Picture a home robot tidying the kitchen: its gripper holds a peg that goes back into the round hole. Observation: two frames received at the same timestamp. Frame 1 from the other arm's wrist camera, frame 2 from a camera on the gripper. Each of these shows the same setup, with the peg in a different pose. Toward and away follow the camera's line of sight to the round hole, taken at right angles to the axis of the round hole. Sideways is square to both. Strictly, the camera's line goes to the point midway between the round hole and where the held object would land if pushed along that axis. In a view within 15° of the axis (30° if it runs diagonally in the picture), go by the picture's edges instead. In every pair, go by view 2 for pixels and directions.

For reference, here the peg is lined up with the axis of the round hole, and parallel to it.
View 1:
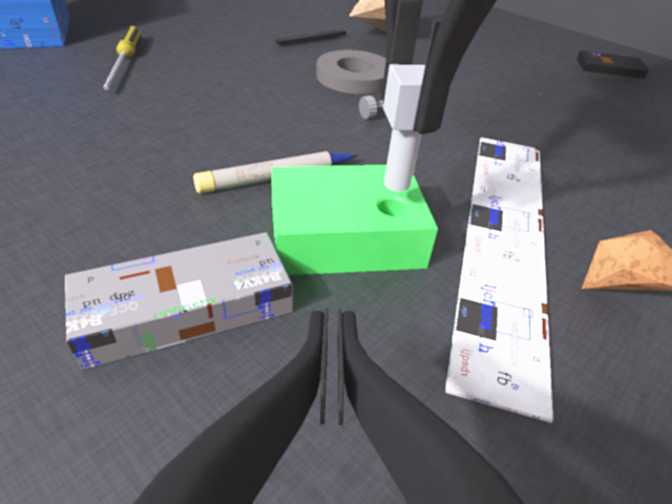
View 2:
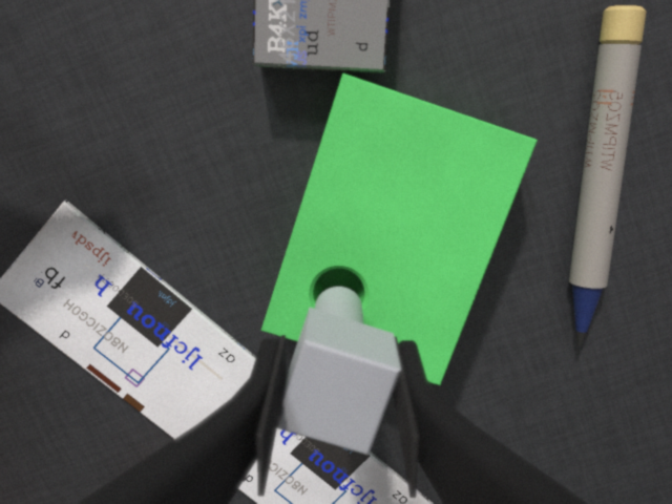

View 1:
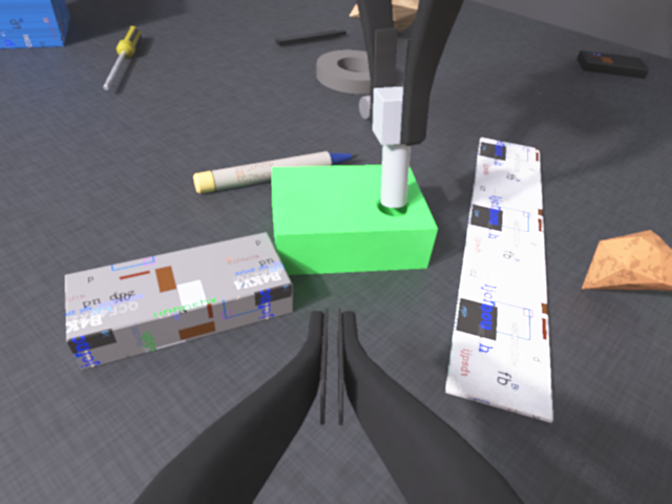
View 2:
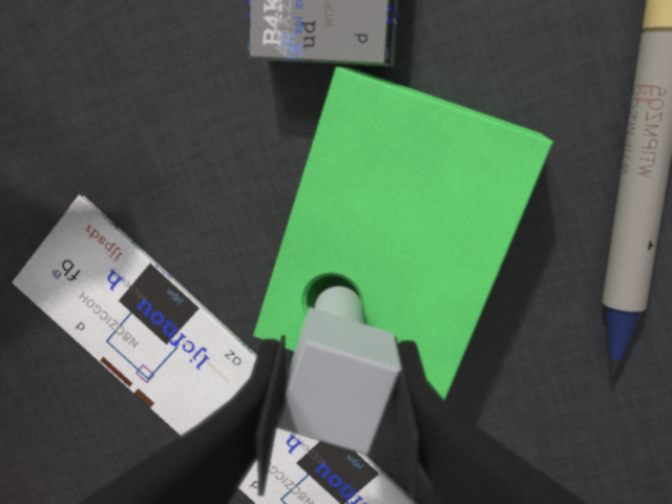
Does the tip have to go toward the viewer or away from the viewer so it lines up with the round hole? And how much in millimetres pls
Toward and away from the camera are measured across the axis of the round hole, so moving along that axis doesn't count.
Toward, 0.1 mm
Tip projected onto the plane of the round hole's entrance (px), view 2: (339,308)
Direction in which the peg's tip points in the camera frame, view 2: [0.00, -0.25, 0.97]

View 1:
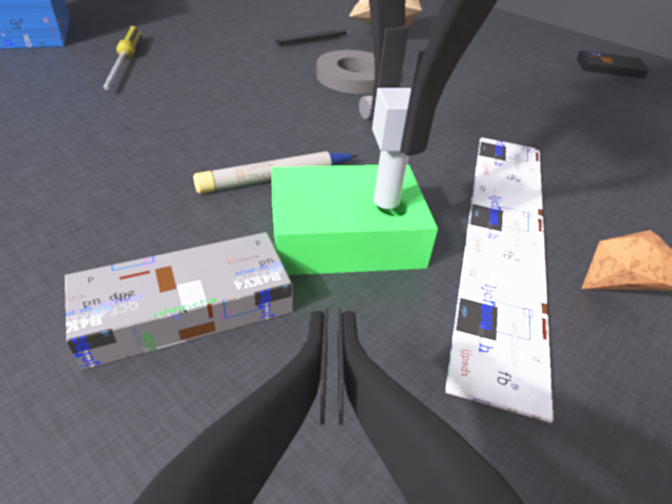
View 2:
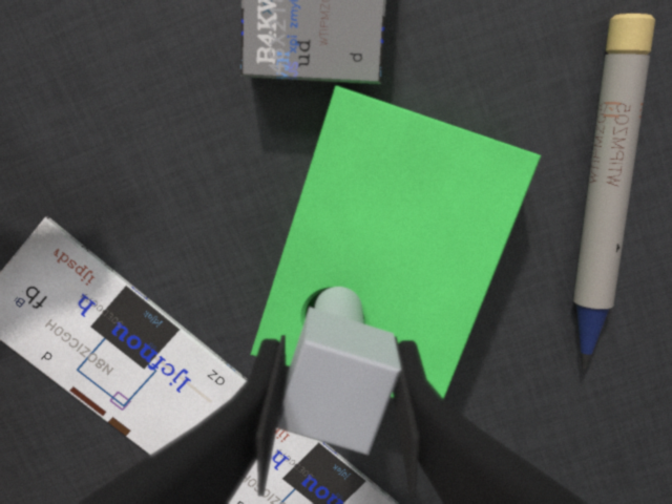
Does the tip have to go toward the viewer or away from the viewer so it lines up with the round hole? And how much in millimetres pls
Away, 2.9 mm
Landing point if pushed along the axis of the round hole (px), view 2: (338,306)
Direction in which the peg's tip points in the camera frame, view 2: [0.00, -0.25, 0.97]

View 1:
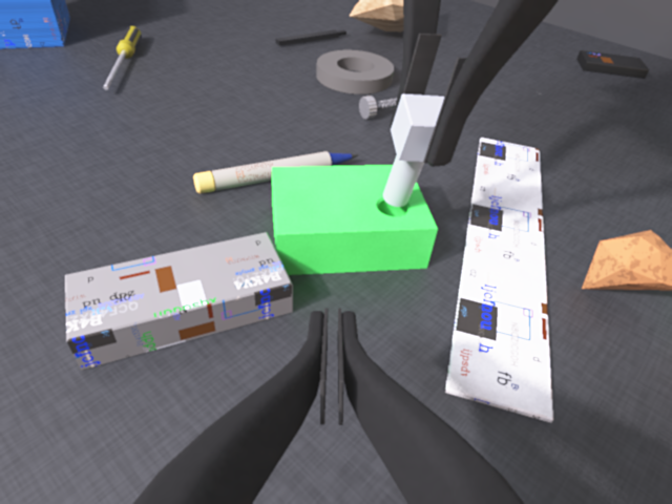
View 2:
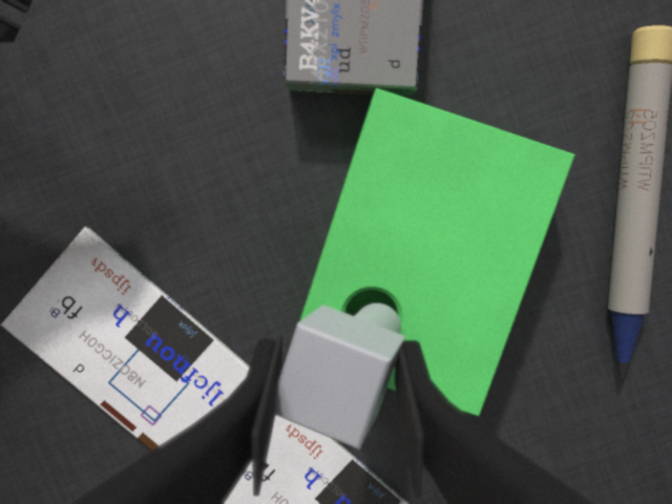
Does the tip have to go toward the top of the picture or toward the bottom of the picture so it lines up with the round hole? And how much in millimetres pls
Up, 1.4 mm
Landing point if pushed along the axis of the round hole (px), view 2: (376,323)
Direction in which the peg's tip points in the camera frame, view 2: [0.23, -0.12, 0.97]

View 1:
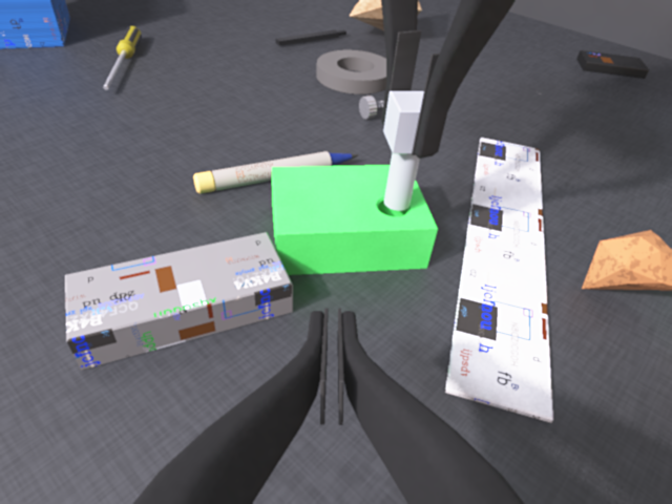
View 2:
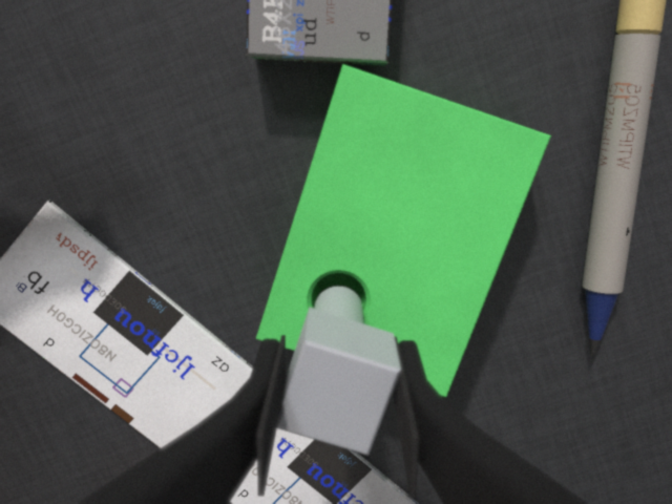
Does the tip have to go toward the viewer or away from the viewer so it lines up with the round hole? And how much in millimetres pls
Toward, 1.6 mm
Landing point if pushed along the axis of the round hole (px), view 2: (338,307)
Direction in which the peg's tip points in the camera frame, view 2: [0.00, -0.25, 0.97]
